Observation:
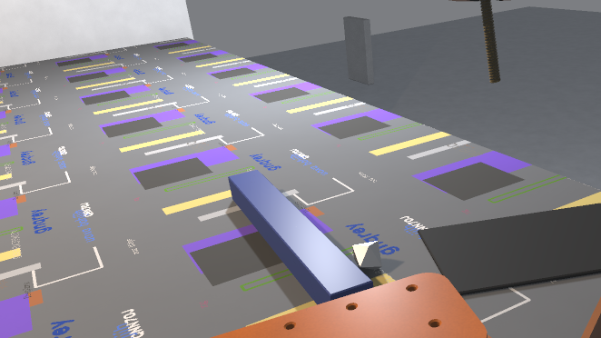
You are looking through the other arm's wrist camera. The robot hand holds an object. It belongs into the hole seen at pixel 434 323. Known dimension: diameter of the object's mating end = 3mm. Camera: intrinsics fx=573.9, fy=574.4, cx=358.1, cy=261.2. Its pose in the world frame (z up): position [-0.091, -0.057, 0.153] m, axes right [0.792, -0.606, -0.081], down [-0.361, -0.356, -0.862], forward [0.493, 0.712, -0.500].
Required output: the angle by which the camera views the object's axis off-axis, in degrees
76 deg

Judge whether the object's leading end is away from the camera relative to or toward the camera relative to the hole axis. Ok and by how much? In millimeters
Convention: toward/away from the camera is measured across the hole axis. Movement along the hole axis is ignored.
away, 6.6 mm

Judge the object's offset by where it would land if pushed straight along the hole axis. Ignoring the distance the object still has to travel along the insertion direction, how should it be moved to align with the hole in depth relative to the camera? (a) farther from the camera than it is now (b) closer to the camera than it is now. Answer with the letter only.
b

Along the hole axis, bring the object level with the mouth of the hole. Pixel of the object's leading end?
(508, 304)

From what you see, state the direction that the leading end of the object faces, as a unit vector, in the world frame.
[0.11, -0.11, -0.99]

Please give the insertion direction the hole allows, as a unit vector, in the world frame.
[0.10, -0.04, -0.99]

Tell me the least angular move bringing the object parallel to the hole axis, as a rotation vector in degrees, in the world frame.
[4, 0, 0]

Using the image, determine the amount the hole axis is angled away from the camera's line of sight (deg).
52 deg

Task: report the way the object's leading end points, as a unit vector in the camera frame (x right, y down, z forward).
[0.23, 0.85, 0.46]

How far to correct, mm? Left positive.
24.8 mm

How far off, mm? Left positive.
-24.8 mm

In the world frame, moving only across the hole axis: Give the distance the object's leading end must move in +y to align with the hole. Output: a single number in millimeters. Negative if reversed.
12.3

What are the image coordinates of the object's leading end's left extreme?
(489, 82)

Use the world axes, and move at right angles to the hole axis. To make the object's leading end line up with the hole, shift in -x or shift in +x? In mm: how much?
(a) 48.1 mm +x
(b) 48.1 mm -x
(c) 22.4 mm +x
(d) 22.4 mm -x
d

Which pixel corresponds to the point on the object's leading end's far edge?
(494, 80)

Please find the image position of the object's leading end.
(495, 81)

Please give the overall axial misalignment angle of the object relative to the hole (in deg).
4 deg
